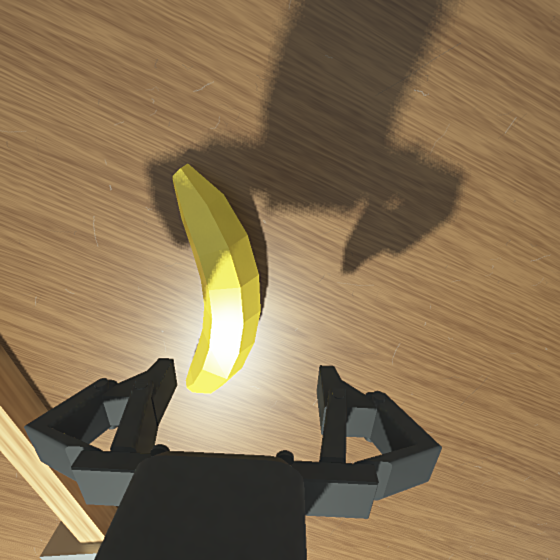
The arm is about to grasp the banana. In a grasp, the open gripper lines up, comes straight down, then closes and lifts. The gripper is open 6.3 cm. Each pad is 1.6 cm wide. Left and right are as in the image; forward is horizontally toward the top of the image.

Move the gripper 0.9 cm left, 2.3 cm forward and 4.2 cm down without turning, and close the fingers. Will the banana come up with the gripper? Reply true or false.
true

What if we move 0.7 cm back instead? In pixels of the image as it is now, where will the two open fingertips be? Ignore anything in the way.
(178, 384) and (316, 391)
